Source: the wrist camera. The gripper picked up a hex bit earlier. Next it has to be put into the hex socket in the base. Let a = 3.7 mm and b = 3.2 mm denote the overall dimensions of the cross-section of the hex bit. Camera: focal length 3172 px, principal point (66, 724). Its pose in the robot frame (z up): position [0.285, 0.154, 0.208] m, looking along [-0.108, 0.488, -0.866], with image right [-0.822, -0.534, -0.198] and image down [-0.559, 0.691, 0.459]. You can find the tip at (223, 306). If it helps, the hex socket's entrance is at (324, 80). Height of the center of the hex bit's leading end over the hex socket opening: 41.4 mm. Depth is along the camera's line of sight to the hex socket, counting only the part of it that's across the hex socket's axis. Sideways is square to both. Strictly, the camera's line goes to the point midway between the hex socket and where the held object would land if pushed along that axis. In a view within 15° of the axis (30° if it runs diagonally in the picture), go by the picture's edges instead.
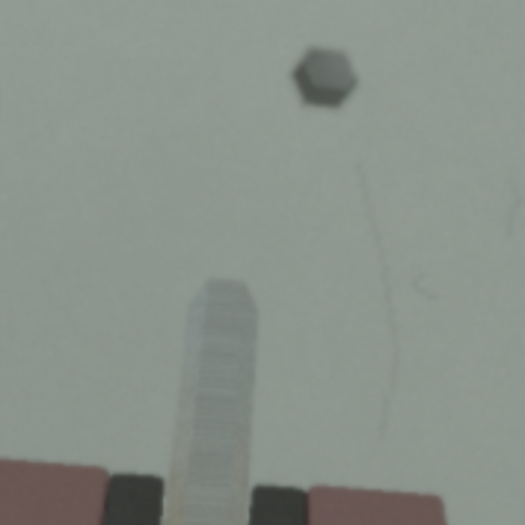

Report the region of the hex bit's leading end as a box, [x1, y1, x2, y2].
[190, 276, 257, 336]
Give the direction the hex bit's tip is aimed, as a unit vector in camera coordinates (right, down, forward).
[0.07, -0.47, 0.88]
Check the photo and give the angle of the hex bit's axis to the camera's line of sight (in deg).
20.7°
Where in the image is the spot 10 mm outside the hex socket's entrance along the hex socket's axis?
(303, 126)
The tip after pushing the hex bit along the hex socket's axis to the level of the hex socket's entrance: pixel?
(324, 83)
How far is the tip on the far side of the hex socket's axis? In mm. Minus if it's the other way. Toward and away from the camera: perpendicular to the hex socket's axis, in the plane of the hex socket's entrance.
0.2
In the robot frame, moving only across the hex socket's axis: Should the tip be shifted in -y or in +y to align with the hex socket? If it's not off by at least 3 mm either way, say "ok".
ok
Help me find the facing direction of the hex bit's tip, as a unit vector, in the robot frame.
[0.11, 0.06, -0.99]
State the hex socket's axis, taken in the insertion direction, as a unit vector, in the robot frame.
[0.00, 0.00, -1.00]
